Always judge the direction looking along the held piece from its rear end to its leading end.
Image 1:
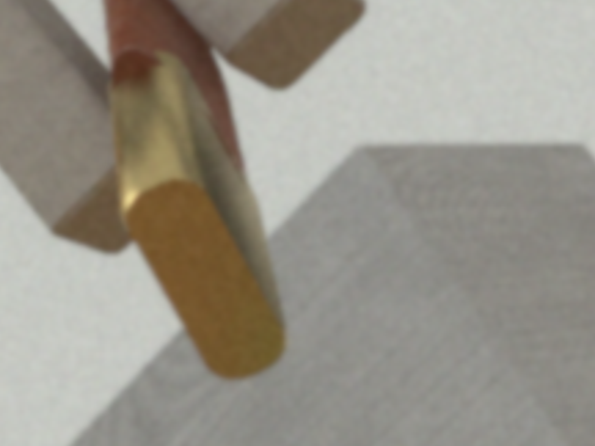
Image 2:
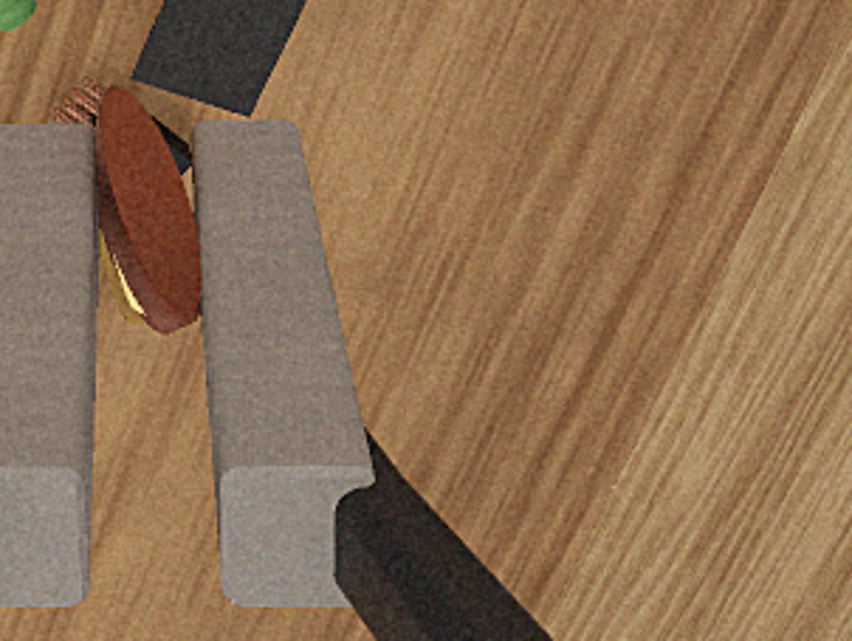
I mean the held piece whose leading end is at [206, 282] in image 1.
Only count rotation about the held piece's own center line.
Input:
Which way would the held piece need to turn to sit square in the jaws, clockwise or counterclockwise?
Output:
clockwise
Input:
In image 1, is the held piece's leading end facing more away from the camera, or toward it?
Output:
toward
